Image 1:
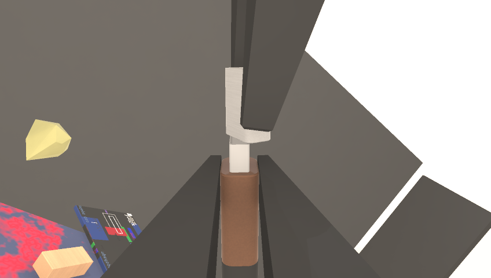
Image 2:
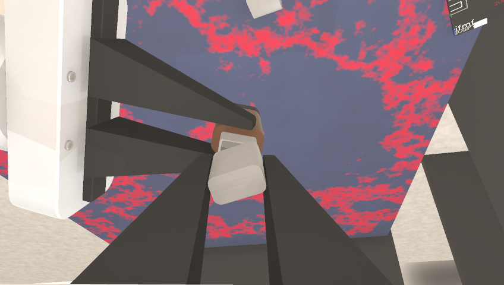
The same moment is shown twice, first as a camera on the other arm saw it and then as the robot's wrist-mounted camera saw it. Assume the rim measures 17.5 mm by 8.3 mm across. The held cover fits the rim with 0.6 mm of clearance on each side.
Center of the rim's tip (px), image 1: (239, 139)
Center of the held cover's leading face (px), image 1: (247, 136)
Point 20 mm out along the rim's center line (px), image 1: (239, 92)
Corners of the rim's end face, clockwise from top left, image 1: (230, 134), (248, 134), (249, 144), (229, 144)
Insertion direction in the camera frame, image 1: [0.00, 0.97, 0.25]
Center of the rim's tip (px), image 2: (237, 150)
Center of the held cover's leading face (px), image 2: (237, 158)
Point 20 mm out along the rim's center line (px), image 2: (236, 167)
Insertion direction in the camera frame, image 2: [-0.03, -0.32, 0.95]
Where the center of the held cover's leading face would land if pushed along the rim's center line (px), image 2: (237, 157)
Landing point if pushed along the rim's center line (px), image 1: (247, 138)

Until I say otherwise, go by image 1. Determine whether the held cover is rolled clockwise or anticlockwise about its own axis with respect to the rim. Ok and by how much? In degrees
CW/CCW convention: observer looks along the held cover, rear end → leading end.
Anticlockwise, 28.9 degrees

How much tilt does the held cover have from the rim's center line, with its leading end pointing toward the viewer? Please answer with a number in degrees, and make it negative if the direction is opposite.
0.0

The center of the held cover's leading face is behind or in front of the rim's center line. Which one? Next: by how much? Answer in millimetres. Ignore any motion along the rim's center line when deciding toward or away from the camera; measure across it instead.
Behind, 0.9 mm

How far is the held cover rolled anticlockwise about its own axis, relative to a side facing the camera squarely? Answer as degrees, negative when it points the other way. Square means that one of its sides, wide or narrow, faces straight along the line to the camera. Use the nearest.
+30.3

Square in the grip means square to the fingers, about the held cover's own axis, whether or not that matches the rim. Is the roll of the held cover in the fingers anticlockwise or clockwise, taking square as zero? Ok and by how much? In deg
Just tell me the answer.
Anticlockwise, 19.7 degrees
